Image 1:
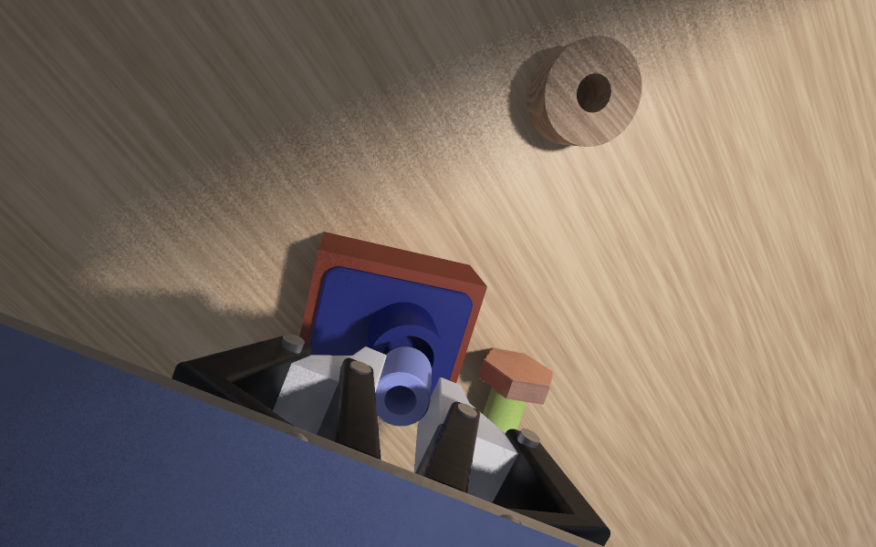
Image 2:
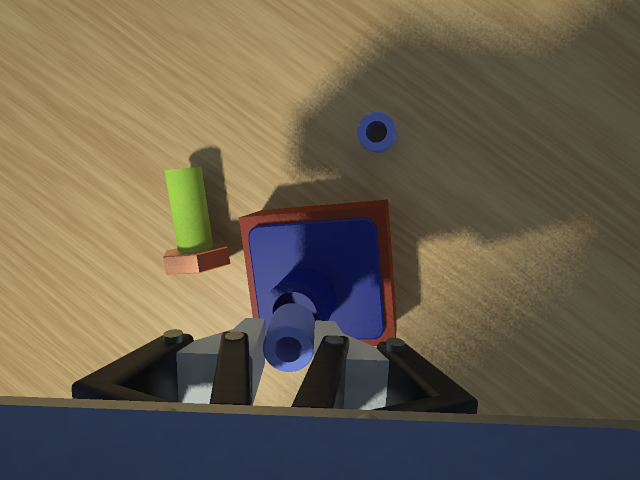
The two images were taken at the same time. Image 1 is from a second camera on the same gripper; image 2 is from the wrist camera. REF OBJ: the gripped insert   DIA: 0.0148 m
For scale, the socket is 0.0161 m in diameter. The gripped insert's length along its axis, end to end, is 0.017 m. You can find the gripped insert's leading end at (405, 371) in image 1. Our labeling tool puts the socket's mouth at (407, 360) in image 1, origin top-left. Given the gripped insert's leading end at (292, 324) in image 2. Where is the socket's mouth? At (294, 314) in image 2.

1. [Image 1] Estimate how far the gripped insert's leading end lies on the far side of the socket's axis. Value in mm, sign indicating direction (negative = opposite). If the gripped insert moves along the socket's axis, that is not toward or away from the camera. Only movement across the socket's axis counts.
-1

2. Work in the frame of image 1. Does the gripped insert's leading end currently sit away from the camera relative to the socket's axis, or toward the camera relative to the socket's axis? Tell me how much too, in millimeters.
toward, 1 mm

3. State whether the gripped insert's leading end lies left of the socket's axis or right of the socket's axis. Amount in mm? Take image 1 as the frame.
left, 1 mm

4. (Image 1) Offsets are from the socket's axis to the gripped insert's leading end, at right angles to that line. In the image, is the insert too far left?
Yes

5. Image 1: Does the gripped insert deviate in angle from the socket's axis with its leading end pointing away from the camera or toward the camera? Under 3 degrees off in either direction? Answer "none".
away

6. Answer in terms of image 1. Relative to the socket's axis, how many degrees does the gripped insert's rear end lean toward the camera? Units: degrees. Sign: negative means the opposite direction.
7.1

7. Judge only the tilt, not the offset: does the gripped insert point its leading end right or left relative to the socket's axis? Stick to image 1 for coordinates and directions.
right

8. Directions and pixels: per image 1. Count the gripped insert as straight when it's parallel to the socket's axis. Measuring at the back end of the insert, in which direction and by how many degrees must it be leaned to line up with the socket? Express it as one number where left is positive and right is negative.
-9.0°
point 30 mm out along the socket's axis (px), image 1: (420, 420)
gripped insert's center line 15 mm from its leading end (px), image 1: (401, 396)
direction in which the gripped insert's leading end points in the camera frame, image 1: [0.01, -0.21, 0.98]
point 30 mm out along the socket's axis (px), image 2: (265, 354)
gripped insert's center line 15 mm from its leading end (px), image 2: (288, 346)
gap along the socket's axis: 8 mm
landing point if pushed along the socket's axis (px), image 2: (299, 315)
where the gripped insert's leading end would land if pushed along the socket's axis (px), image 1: (403, 357)

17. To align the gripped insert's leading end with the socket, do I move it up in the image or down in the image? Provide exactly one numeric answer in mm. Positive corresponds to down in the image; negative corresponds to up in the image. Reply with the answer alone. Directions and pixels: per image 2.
0
